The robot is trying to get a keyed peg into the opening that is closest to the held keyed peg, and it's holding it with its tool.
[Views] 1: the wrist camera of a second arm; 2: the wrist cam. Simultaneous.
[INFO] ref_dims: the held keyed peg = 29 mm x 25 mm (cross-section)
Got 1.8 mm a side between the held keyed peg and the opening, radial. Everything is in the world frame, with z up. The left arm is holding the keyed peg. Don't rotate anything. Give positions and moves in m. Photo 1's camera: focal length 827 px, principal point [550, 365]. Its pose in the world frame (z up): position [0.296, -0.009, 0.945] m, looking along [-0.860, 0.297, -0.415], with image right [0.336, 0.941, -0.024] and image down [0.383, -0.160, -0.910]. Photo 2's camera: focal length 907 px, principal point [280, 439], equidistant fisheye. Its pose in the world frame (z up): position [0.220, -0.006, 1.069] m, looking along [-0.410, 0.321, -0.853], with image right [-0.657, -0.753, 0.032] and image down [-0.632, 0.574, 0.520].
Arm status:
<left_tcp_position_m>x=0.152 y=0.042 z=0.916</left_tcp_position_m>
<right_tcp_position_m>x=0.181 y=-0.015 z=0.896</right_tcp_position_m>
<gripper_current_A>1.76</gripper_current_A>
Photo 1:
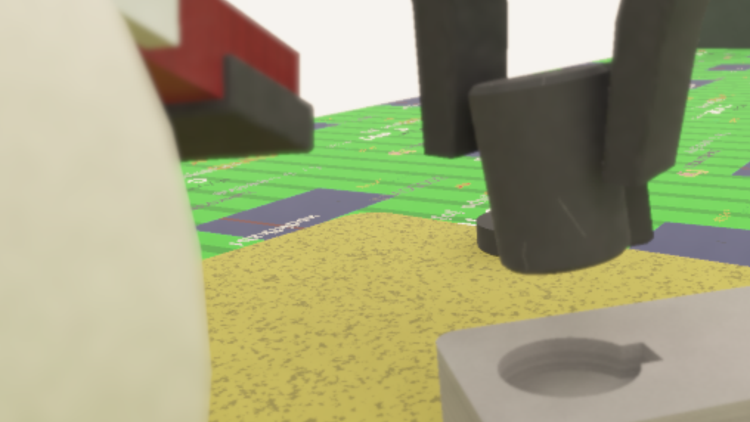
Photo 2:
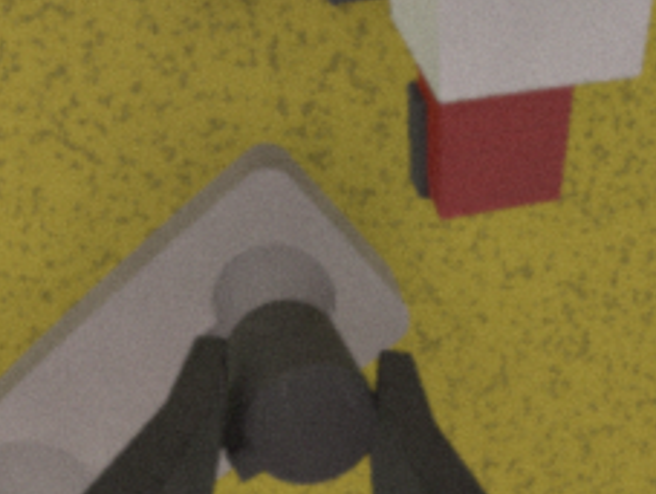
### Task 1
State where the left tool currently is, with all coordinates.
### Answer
x=0.152 y=0.042 z=0.916

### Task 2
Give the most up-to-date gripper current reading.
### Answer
1.76 A
